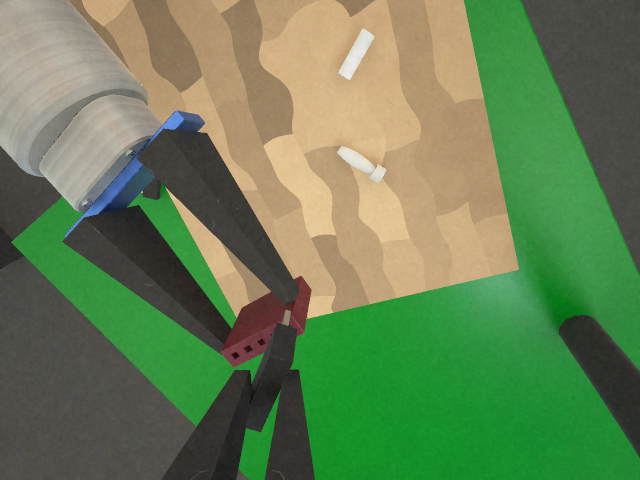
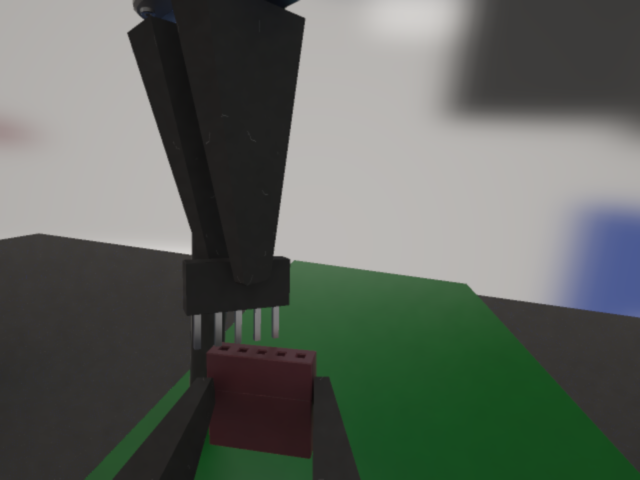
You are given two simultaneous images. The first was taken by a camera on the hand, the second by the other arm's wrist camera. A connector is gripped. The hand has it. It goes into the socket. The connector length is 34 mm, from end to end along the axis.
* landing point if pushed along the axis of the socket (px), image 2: [238, 349]
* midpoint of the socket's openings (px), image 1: [261, 343]
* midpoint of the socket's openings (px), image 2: [261, 351]
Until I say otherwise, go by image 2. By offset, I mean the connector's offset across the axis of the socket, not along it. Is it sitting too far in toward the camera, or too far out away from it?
Too far out away from it
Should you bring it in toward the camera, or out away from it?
In toward the camera
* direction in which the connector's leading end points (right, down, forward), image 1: [0.05, -0.44, 0.90]
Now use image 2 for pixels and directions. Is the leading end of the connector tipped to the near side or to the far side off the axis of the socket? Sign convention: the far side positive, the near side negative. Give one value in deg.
-4
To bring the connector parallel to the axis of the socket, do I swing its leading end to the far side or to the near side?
far side
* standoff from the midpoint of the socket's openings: 3 mm
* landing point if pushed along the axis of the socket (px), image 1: [277, 334]
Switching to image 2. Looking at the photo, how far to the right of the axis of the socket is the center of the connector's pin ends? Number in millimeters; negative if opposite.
-9
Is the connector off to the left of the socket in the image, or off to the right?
It's off to the left.
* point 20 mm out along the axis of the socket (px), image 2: [261, 304]
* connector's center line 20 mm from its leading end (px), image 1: [270, 369]
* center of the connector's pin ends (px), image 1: [276, 338]
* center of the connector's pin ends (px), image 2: [237, 342]
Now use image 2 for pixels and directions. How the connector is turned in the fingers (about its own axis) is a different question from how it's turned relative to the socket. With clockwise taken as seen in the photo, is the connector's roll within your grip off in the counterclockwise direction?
No
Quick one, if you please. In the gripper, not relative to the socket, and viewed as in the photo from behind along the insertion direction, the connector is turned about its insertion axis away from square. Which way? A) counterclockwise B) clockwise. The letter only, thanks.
B
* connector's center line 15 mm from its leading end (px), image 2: [238, 306]
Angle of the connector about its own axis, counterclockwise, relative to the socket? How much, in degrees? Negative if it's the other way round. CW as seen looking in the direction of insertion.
+37
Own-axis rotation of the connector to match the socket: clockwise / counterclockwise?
clockwise
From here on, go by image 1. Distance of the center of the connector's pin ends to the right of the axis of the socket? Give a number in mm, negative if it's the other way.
+6
